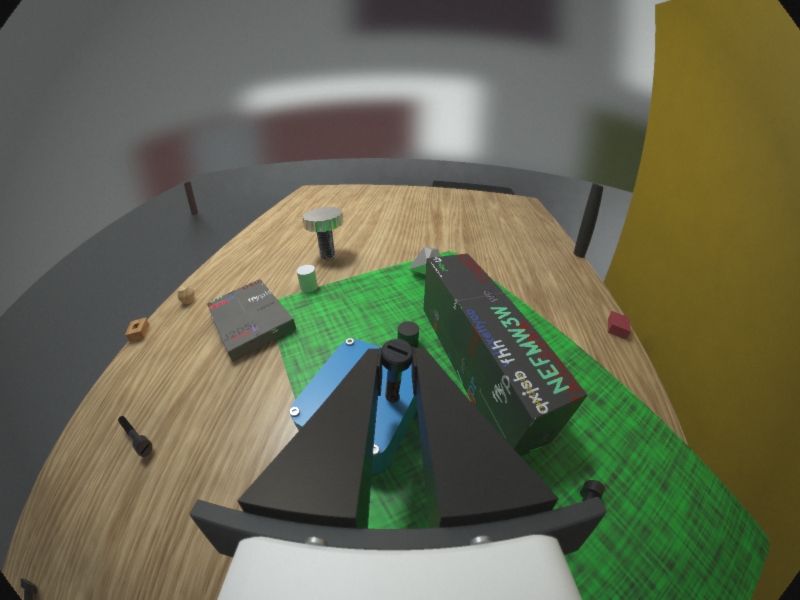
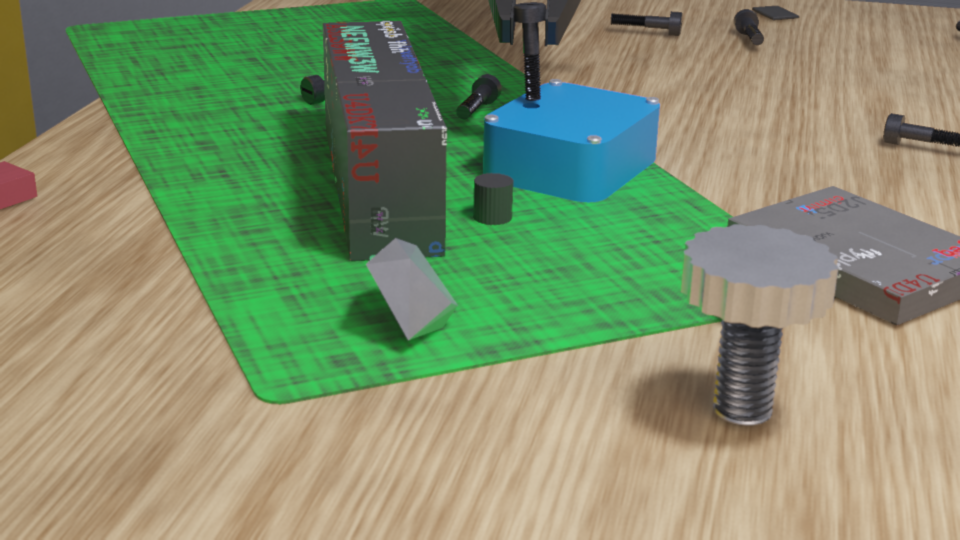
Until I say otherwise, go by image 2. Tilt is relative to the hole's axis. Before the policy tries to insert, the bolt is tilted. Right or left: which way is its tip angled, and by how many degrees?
Right, 4 degrees

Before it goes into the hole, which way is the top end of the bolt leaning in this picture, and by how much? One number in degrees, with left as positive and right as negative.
4°

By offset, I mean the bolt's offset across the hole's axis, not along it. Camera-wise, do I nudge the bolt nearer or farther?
nearer

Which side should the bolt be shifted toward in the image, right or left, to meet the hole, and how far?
Left, 0.8 mm

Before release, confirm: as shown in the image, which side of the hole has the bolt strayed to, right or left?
Right

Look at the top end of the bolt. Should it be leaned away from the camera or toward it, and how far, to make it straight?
Toward the camera, 6 degrees
